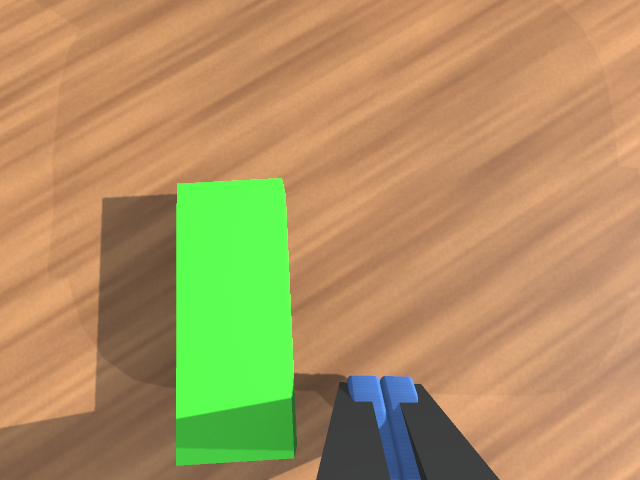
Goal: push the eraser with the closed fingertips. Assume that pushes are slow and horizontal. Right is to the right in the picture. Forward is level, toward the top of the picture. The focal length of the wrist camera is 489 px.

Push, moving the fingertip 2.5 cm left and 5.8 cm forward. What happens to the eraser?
It slides, and turns counterclockwise by about 15° (seen from above).

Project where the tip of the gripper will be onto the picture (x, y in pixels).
[264, 141]

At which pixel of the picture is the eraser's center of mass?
[237, 314]

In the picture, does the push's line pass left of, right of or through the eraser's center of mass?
Right of it
